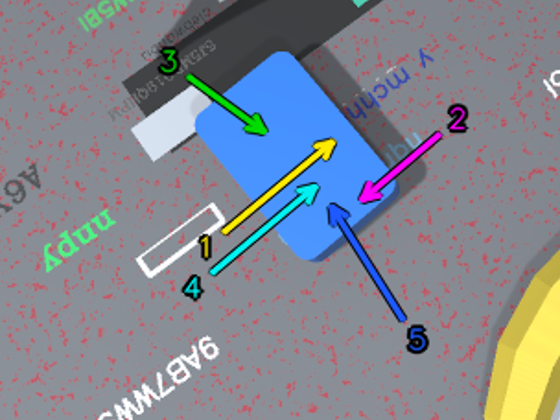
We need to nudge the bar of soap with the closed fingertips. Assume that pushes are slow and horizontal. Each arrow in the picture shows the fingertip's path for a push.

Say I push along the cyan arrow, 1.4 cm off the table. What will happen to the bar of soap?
It slides, and turns counterclockwise by about 25° (seen from above).
